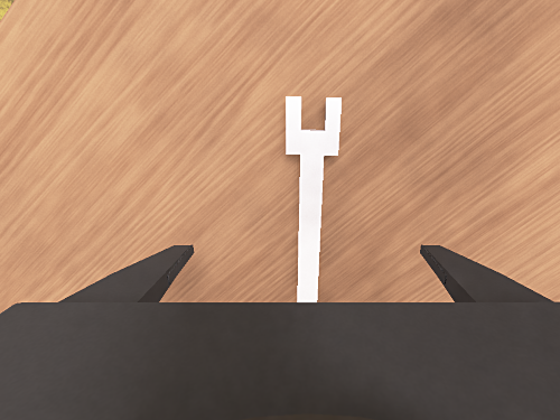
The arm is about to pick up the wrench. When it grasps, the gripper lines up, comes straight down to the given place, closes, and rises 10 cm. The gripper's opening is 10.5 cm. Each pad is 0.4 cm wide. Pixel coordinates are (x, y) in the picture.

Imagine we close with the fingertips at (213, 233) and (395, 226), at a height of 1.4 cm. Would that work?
No
